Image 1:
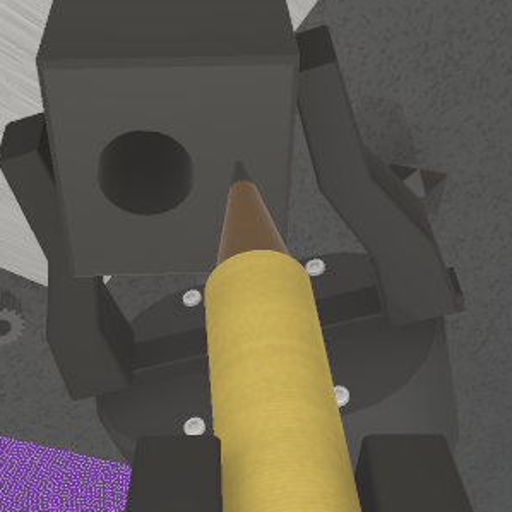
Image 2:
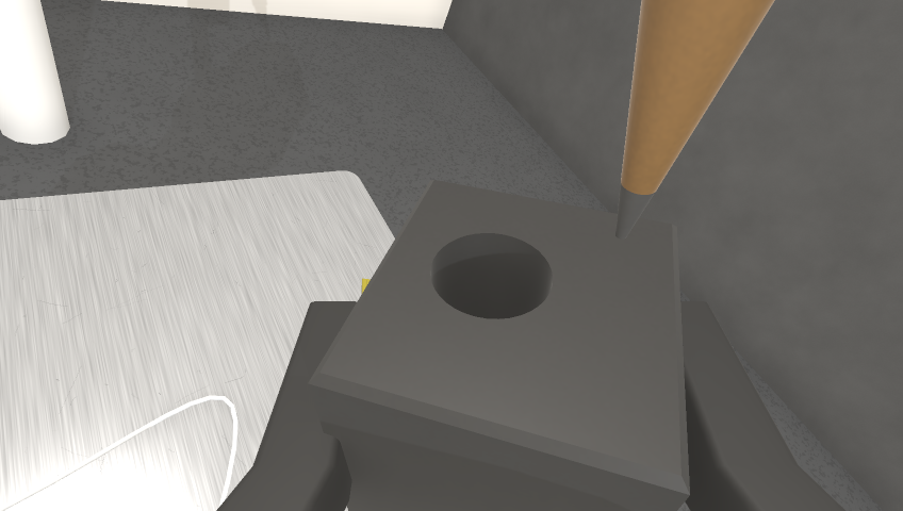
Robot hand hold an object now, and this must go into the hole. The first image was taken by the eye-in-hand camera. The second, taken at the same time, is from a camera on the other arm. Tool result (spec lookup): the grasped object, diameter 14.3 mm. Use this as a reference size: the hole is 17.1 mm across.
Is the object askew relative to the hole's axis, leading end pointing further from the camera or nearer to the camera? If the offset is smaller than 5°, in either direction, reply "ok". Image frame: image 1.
ok
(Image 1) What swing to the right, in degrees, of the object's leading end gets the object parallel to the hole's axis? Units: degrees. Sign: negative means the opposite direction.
1
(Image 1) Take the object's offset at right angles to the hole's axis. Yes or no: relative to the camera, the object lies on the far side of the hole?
No
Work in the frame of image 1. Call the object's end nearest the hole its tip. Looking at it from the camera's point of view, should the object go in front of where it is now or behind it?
behind
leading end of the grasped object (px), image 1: [239, 164]
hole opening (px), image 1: [145, 174]
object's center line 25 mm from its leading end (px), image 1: [252, 258]
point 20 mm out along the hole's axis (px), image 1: [141, 243]
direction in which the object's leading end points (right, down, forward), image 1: [-0.05, -0.69, 0.72]
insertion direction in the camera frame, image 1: [-0.03, -0.69, 0.72]
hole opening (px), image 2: [491, 272]
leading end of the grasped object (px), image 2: [620, 235]
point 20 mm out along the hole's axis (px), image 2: [503, 145]
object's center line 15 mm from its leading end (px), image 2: [656, 133]
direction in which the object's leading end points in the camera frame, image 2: [-0.04, 0.74, 0.68]
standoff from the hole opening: 6.4 mm
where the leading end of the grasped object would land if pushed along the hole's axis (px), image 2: [609, 270]
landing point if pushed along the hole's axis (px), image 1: [236, 144]
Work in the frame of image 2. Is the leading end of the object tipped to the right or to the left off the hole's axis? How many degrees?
1° left
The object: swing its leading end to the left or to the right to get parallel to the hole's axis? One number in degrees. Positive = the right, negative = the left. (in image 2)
1
